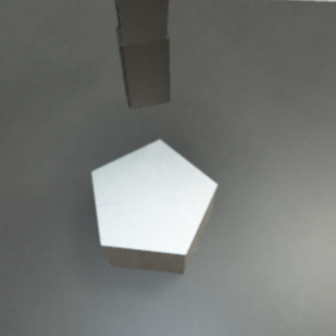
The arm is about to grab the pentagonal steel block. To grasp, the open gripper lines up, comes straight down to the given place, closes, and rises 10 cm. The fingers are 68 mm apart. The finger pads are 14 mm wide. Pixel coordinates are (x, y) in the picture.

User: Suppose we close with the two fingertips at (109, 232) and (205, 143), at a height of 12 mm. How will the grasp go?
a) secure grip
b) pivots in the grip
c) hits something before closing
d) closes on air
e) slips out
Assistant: c
